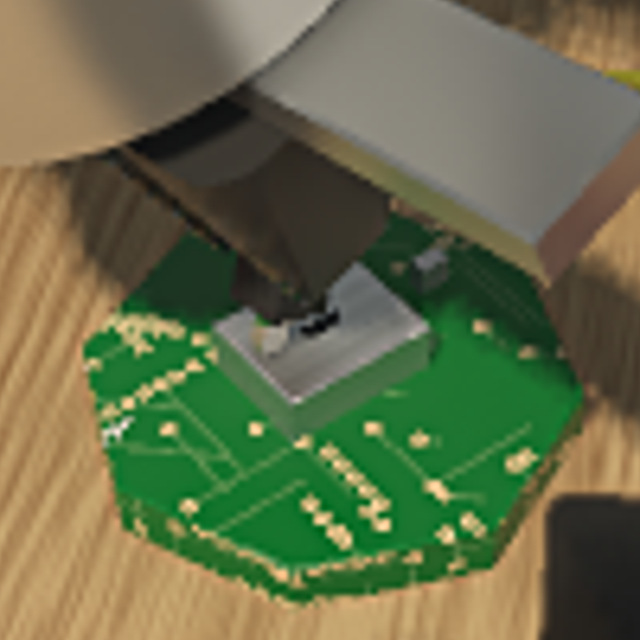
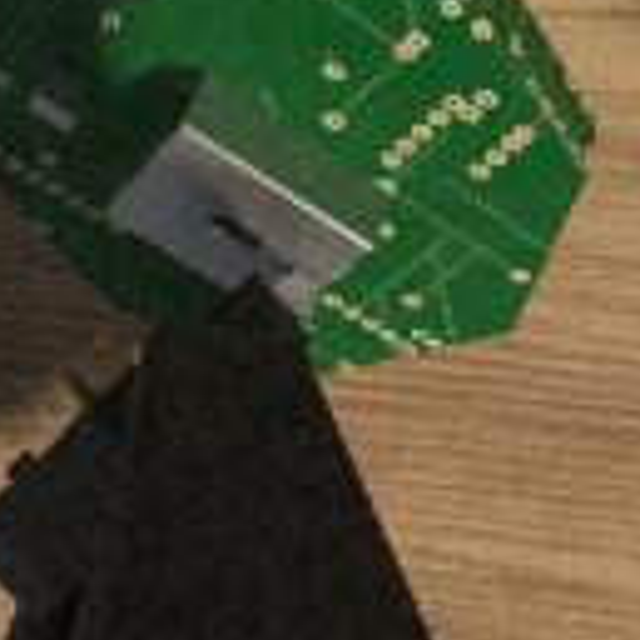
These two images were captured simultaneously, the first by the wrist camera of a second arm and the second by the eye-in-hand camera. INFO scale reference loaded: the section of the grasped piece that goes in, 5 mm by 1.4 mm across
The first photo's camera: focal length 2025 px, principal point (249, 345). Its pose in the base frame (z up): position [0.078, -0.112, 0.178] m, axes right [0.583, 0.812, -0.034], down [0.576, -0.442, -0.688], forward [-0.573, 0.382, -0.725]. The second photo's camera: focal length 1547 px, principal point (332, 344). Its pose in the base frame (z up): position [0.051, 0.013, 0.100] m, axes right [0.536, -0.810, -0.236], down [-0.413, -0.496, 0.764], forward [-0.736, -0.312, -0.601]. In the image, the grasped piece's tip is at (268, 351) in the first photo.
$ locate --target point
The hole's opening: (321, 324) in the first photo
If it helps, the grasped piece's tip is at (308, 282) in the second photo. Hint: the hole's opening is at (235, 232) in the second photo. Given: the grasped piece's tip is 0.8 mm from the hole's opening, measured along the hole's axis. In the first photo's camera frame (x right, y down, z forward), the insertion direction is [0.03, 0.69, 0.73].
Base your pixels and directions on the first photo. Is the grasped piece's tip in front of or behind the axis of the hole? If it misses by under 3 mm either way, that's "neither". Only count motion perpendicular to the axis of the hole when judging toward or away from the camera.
In front

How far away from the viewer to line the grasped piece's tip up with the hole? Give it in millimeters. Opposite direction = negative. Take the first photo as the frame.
5

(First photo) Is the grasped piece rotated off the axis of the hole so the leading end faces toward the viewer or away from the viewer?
Toward

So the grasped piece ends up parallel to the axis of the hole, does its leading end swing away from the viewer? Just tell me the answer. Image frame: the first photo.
Yes

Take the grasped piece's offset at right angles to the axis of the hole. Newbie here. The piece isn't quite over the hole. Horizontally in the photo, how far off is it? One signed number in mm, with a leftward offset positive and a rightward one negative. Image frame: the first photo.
+6 mm

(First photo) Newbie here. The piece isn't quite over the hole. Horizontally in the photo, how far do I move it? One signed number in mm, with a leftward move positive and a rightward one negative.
-6 mm

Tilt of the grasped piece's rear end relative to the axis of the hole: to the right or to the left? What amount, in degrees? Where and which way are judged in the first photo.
Right, 11 deg

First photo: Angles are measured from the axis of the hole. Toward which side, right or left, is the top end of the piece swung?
right

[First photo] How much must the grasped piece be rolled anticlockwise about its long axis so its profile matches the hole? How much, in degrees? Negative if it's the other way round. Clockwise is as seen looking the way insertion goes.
-3
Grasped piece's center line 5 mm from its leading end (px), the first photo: (276, 311)
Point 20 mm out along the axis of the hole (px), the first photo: (319, 191)
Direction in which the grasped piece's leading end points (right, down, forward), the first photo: [-0.17, 0.88, 0.44]
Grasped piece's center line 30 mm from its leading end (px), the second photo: (73, 505)
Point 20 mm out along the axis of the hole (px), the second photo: (166, 416)
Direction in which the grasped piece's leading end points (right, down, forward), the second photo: [0.59, -0.59, 0.55]
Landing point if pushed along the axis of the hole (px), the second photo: (310, 275)
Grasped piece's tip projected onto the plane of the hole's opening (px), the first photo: (269, 356)

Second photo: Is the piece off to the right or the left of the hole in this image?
The right

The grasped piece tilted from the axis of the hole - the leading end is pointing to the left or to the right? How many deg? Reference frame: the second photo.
Right, 23 deg
